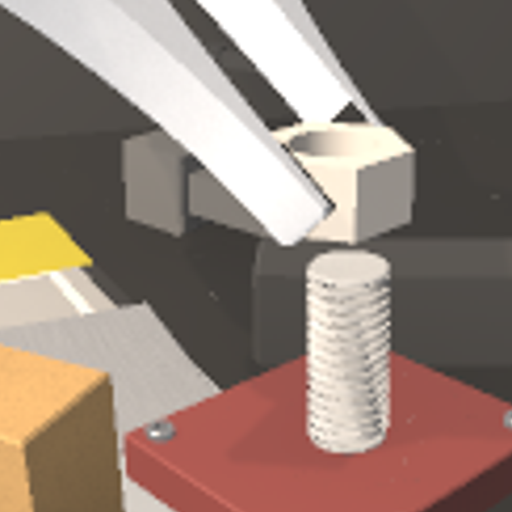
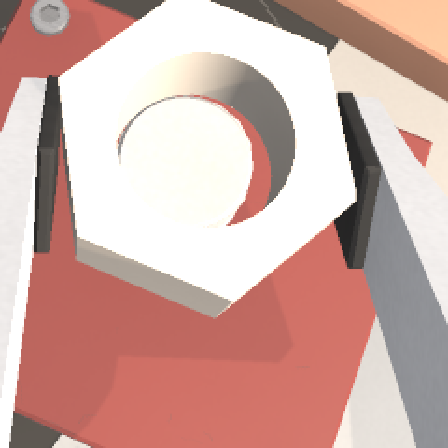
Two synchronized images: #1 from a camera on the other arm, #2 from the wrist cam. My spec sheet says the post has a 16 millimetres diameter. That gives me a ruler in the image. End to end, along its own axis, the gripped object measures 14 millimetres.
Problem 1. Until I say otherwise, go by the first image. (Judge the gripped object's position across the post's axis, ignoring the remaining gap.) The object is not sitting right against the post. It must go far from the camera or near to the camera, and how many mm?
Near to the camera, by 2 mm.

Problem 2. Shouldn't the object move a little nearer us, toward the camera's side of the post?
Yes

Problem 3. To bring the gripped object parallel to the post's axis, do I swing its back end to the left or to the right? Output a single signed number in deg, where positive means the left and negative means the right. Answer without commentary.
0

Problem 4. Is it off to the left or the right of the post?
left

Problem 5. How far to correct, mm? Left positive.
-3 mm
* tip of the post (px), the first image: (349, 265)
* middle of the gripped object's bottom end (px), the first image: (332, 214)
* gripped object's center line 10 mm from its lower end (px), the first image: (332, 162)
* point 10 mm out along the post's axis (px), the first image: (349, 215)
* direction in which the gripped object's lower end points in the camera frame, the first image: [-0.02, 0.96, 0.29]
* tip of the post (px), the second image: (185, 160)
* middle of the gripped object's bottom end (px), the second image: (191, 172)
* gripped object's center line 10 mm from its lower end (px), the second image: (201, 147)
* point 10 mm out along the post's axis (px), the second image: (194, 136)
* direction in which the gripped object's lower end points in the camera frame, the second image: [-0.07, 0.37, 0.93]
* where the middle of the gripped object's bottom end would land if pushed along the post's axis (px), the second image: (182, 191)
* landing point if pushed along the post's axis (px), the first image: (332, 262)

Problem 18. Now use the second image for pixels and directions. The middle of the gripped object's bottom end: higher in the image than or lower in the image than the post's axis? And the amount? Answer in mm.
4 mm lower

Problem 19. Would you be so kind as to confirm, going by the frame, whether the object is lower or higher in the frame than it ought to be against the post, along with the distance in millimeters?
Lower, 4 mm
